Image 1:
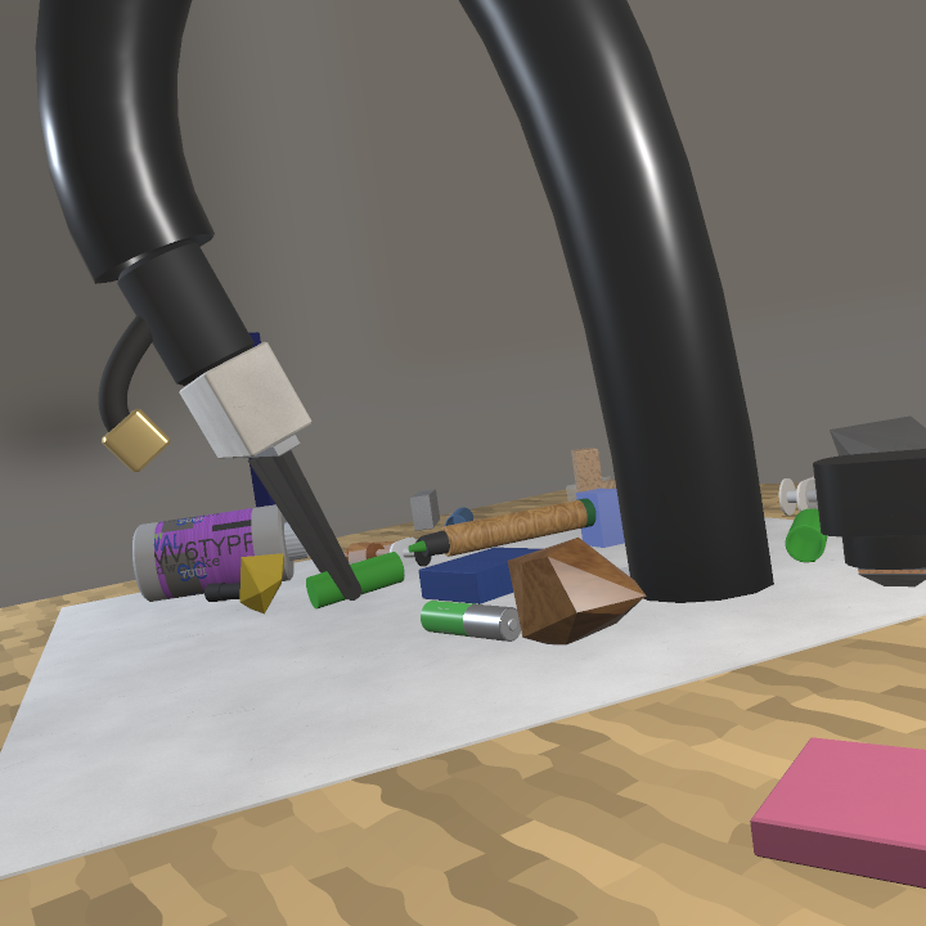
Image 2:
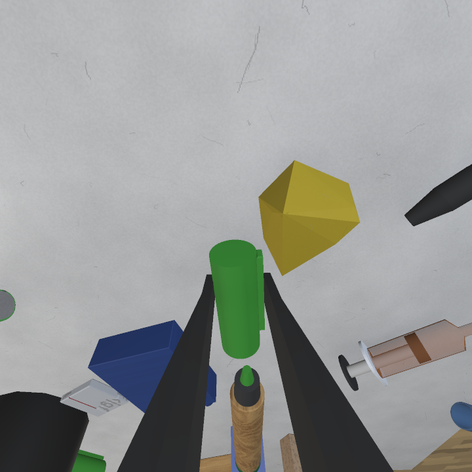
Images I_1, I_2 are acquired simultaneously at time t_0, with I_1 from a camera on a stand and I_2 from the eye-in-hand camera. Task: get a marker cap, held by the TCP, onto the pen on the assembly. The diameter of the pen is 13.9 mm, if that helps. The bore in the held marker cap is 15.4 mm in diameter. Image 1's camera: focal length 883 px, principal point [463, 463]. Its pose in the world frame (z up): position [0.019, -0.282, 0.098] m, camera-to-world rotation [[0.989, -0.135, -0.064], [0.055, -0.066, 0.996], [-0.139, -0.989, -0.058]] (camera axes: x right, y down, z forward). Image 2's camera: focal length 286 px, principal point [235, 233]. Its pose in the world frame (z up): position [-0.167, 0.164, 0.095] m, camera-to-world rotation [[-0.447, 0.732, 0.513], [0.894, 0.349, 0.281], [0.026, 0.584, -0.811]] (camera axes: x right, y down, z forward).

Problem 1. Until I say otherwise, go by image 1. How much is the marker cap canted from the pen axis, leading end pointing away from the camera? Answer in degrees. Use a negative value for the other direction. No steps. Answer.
2

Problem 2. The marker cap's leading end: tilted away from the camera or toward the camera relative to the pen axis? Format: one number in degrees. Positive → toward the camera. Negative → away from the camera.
-2

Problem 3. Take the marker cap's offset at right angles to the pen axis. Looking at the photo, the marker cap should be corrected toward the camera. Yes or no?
No

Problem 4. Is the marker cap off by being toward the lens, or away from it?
Toward the lens, 0.9 mm.

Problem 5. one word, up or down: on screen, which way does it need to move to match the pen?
up

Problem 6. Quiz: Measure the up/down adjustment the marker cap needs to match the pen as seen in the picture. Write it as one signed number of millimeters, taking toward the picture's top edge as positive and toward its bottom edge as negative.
+8.5 mm

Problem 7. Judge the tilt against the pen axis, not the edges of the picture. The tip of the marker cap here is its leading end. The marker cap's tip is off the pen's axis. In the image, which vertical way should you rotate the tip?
Down
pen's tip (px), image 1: [409, 549]
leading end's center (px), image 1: [397, 566]
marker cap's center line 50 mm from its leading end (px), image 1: [317, 591]
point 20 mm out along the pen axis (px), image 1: [377, 555]
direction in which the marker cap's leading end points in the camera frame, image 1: [0.87, -0.23, 0.45]
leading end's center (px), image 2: [241, 342]
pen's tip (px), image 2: [246, 369]
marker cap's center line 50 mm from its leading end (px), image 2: [233, 258]
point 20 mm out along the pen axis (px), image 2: [246, 344]
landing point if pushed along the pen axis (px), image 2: [241, 353]
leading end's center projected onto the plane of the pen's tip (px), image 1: [412, 563]

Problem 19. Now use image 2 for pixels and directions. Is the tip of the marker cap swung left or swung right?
It's swung right.

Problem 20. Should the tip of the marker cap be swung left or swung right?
It should be swung left.

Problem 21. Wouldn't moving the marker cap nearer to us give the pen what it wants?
Yes

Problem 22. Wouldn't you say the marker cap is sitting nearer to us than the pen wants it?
No
